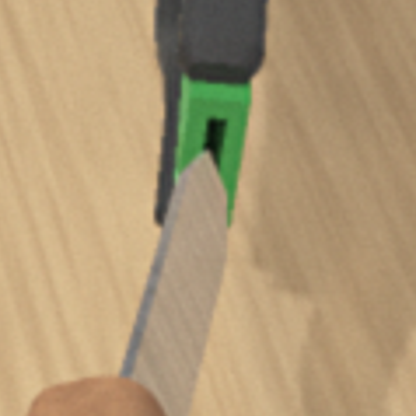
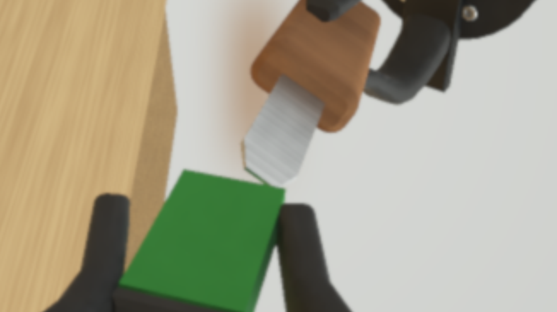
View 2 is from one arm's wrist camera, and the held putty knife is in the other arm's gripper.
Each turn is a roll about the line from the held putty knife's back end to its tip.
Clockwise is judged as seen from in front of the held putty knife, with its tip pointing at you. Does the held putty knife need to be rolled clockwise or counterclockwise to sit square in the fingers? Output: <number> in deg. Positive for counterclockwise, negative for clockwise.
28
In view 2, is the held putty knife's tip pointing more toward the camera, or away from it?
toward
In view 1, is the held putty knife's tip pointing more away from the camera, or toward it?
away
